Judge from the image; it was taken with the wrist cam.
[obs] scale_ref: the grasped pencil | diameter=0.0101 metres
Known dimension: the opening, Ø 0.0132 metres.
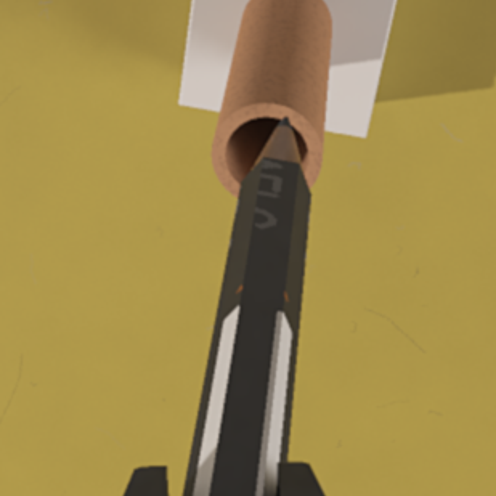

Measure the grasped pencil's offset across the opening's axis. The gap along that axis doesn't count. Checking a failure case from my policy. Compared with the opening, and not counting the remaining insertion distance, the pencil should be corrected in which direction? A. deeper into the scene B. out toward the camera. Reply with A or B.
A
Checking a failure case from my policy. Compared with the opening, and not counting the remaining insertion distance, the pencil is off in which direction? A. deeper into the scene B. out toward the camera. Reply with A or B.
B
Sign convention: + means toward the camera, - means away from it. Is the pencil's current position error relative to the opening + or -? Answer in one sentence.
The error is +.
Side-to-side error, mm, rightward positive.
2.1 mm
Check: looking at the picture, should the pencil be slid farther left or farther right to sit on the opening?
Farther left
